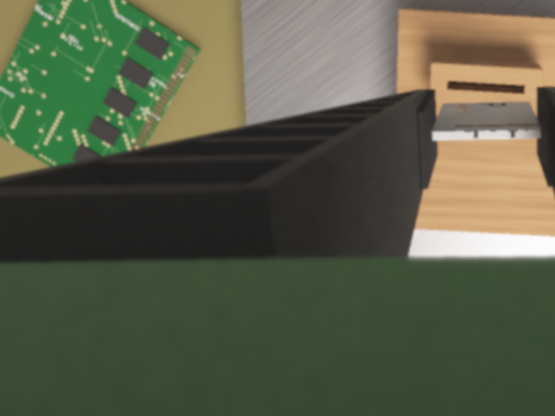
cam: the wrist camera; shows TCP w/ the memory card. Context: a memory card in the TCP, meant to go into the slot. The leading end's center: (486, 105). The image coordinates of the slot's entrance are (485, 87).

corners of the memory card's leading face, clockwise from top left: (442, 103), (529, 101), (529, 108), (443, 110)
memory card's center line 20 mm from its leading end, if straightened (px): (486, 122)
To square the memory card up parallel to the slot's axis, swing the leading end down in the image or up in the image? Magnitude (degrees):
0.0°
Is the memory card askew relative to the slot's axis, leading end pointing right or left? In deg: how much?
0.0°
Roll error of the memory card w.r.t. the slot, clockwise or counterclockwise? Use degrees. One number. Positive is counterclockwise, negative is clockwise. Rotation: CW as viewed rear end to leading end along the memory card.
4.7
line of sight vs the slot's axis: 9.5°
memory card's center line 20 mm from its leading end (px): (486, 122)
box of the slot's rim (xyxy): [446, 80, 525, 94]
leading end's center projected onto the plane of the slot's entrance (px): (485, 91)
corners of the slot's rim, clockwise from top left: (447, 80), (525, 85), (524, 94), (446, 89)
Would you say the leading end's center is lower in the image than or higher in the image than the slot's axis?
lower
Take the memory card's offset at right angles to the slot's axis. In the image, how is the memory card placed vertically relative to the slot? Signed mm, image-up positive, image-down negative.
-1.2 mm
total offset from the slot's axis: 1.2 mm
